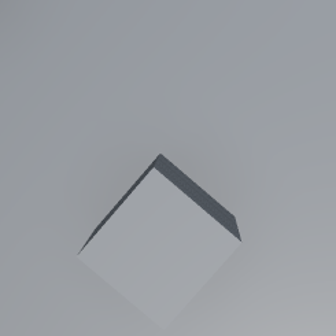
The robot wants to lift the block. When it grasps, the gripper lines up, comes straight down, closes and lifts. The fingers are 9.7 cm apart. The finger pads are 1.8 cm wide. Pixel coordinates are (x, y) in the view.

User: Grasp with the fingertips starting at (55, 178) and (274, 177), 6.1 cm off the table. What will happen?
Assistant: The fingers miss it, and close on air.
